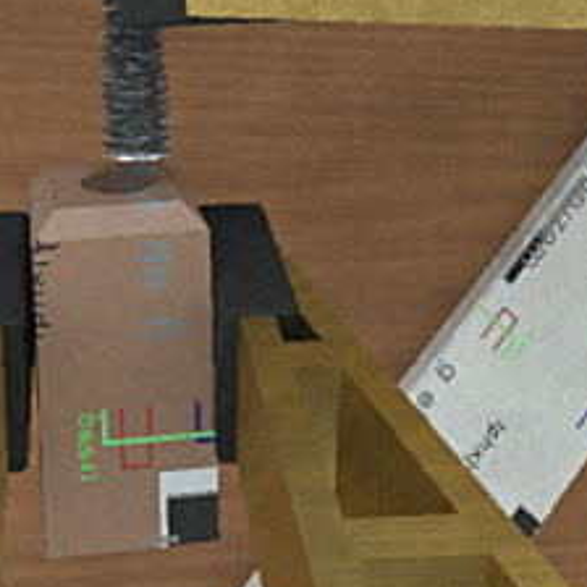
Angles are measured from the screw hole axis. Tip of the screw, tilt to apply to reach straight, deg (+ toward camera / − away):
-6°
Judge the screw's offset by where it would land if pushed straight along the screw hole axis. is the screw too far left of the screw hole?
no
